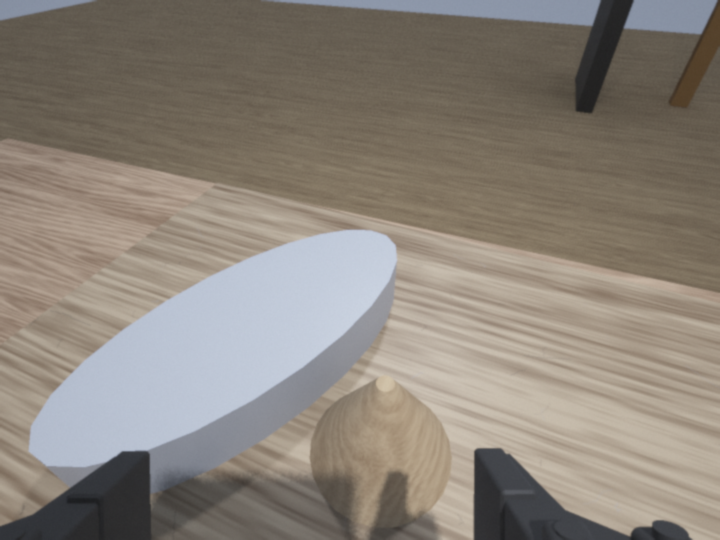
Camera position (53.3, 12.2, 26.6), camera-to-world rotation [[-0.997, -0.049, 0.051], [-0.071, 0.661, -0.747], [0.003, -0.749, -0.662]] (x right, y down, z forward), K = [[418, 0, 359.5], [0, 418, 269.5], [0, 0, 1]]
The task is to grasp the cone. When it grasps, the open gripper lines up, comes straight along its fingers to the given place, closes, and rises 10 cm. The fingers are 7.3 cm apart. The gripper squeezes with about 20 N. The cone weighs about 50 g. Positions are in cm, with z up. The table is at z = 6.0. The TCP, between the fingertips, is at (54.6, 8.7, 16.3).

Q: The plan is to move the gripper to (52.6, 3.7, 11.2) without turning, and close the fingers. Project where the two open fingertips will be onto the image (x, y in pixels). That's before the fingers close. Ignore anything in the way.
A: (300, 420) and (484, 419)

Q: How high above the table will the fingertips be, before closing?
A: 5.2 cm

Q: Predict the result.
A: The fingers miss it, and close on air.
